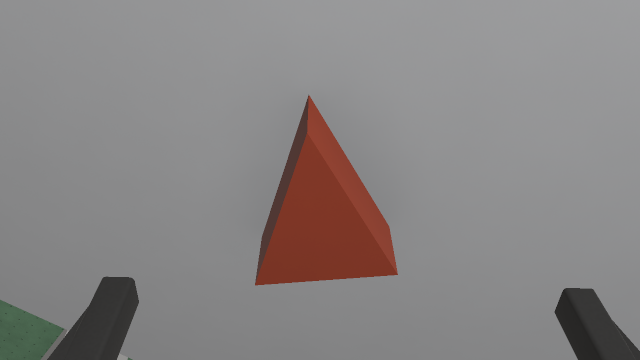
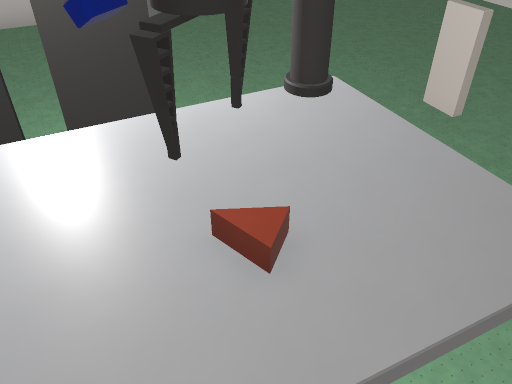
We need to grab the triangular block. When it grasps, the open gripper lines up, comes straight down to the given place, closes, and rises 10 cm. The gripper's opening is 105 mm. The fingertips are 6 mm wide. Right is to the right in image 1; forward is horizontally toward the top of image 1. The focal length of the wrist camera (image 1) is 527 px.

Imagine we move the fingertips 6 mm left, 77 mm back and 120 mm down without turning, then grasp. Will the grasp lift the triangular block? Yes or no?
Yes

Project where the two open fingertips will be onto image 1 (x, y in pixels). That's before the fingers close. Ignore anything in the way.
(221, 230) and (423, 236)

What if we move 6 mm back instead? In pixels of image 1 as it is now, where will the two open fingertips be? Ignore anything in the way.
(142, 305) and (551, 315)

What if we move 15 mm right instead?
(198, 290) and (617, 300)

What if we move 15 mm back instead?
(147, 332) and (542, 341)

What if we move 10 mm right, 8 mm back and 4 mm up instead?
(177, 324) and (594, 333)

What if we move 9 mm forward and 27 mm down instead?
(159, 196) and (529, 206)

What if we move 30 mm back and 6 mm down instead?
(162, 349) and (525, 357)

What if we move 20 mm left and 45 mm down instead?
(117, 187) and (444, 196)
